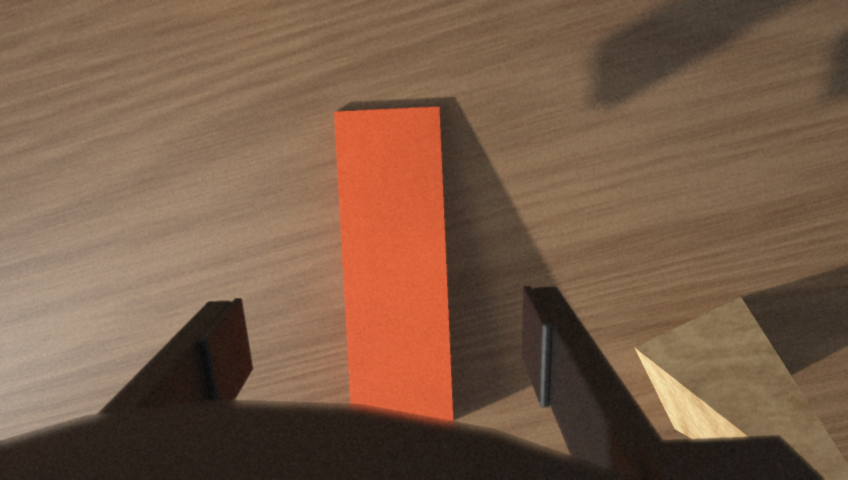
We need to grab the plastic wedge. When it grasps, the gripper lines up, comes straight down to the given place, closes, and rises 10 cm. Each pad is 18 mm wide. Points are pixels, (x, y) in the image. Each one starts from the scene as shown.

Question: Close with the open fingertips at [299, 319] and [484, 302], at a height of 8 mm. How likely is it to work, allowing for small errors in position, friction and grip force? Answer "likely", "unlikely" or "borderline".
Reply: likely

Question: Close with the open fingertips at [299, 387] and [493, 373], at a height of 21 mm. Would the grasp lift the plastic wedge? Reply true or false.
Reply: true

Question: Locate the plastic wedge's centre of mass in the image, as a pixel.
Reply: [400, 338]
